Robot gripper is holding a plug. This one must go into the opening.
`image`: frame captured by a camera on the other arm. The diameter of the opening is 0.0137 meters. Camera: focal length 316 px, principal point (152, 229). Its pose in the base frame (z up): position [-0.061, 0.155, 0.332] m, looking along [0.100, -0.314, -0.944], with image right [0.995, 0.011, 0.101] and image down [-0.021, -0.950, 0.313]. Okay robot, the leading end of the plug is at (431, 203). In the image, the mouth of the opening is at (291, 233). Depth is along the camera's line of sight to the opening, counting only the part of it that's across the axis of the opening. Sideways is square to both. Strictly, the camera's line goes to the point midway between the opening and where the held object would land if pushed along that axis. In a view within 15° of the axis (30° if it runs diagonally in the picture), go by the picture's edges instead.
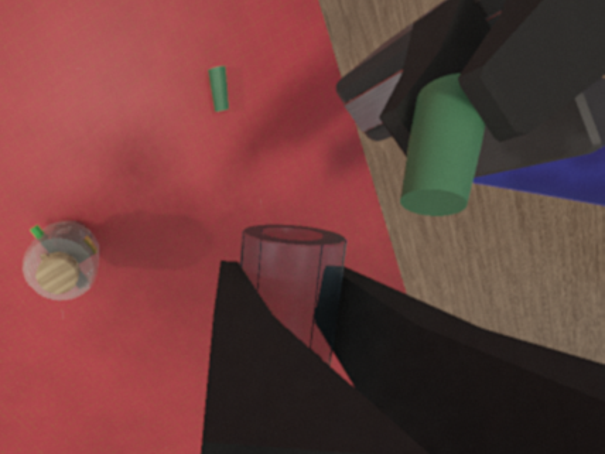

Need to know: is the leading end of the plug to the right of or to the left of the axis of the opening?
right

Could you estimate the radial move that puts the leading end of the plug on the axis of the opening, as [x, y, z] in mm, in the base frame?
[-28.0, -0.8, -6.9]

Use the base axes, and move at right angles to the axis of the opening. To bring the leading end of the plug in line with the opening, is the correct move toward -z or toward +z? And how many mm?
6.9 mm -z

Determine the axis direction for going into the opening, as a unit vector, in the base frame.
[0.00, -0.99, 0.11]

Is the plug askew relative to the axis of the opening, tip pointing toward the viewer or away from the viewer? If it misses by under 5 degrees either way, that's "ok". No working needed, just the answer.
toward

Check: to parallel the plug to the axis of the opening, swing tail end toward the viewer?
yes

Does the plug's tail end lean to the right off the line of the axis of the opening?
yes

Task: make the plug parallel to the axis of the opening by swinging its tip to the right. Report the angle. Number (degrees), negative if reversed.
5

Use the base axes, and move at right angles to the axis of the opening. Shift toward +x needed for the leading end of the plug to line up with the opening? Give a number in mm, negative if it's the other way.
-28.0
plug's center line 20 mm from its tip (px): (445, 132)
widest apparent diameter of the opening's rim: 62 px
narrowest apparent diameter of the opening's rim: 12 px
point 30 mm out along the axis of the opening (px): (304, 99)
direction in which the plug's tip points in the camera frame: [-0.40, 0.87, -0.27]
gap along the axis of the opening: 7.7 mm
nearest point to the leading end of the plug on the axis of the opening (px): (294, 201)
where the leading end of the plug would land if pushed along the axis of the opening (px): (425, 237)
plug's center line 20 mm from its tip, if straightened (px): (449, 107)
